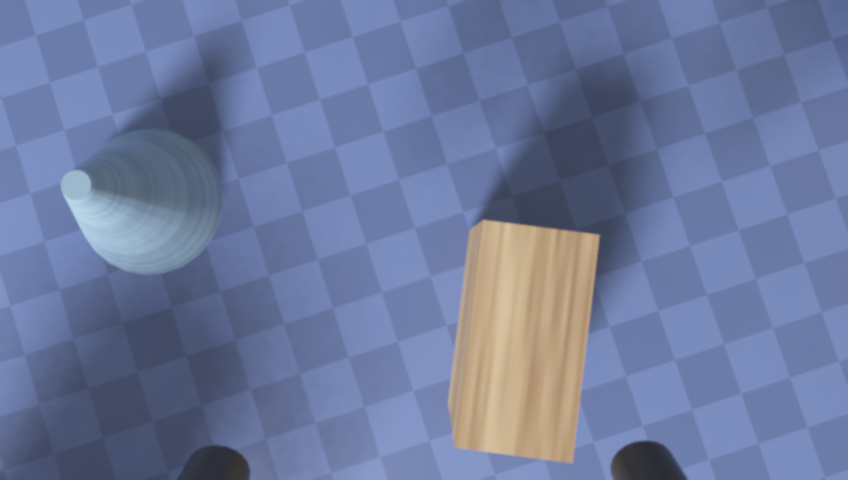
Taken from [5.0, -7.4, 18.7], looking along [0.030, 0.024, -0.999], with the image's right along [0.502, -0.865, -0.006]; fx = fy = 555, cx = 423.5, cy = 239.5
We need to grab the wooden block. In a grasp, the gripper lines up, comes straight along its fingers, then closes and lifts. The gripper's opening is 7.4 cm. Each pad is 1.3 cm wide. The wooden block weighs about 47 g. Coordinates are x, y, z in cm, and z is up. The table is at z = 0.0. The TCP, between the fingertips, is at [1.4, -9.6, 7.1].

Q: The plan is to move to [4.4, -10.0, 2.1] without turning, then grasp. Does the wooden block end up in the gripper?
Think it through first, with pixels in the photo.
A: Open fingertips: [367, 326] and [616, 323]
Their height above the table: 2.1 cm
Way in: clear.
The fingers overlap it by 2.8 cm from their tips.
Width at the pads: 3.0 cm
Once gripped, the pads press on it about 5° from head-on.
Weight: about 47 g
Center of mass: [513, 329]
The pads can hold that.
Answer: Yes.

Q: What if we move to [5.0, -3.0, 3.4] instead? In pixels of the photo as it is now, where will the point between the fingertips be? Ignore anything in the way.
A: [288, 184]

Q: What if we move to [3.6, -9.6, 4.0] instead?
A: [471, 350]

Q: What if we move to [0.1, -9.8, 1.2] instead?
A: [413, 435]

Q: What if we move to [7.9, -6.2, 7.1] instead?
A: [443, 113]

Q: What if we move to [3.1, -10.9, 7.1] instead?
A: [525, 428]
